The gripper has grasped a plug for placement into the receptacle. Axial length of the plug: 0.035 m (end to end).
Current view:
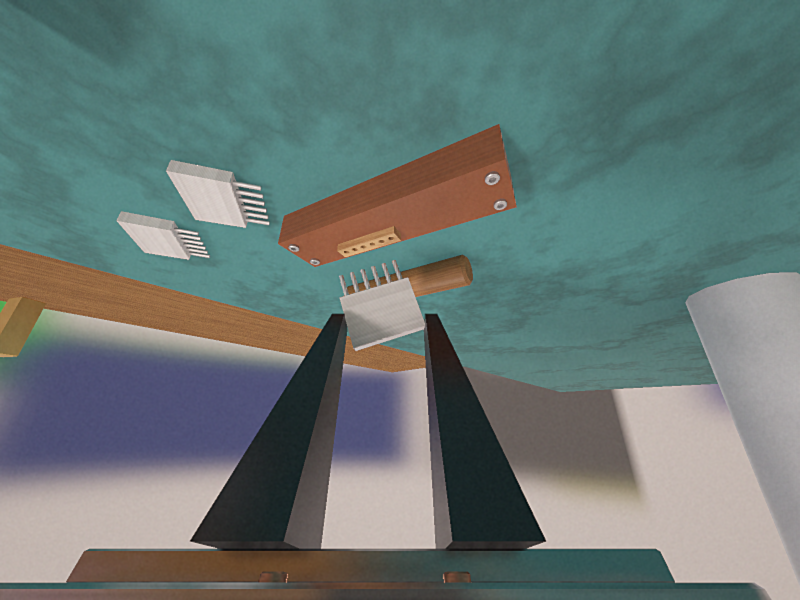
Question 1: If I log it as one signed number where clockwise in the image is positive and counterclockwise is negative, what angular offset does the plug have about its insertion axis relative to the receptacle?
28°

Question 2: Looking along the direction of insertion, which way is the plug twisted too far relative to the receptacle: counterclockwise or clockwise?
clockwise

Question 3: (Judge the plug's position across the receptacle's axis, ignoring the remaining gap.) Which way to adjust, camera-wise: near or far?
Near.

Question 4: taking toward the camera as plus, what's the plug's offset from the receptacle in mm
-1.6 mm

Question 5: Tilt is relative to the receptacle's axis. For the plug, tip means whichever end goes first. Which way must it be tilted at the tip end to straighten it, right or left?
right
